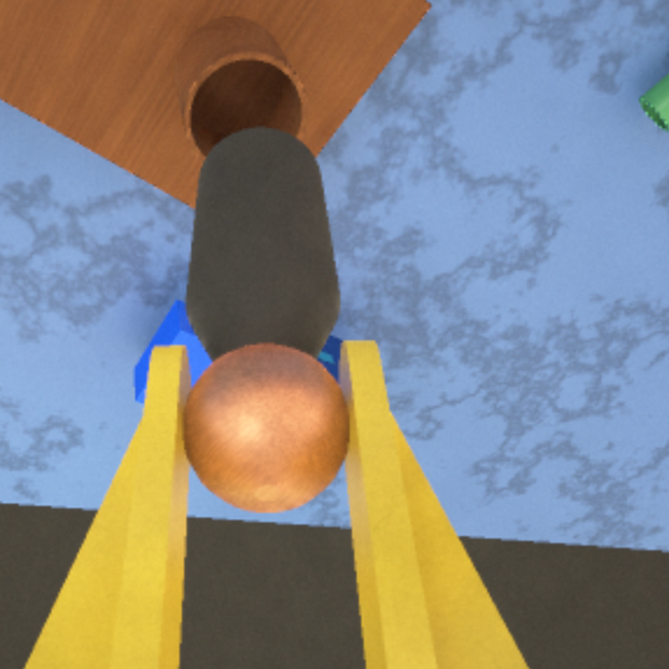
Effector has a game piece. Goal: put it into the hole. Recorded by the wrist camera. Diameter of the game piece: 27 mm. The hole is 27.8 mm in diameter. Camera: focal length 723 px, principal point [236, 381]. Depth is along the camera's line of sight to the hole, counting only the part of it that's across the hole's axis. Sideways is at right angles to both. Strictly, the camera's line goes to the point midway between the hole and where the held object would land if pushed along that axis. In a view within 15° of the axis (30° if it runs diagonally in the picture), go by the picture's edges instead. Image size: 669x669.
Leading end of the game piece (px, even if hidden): [259, 186]
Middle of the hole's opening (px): [246, 118]
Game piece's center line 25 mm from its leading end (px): [261, 248]
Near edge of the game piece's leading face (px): [239, 132]
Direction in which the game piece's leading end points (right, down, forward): [0.01, -0.68, 0.74]
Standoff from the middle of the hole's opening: 28.7 mm
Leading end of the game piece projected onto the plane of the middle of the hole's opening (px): [241, 134]
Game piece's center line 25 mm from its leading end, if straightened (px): [280, 244]

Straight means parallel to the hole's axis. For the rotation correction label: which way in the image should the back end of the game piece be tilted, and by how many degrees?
Right, 8°

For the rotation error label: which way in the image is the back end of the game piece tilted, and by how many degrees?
Left, 8°

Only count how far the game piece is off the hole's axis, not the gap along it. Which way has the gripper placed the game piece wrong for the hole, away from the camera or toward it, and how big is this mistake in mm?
Away from the camera, 3.4 mm.

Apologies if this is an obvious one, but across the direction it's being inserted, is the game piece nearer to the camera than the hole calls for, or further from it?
further
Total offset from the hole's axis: 4.2 mm
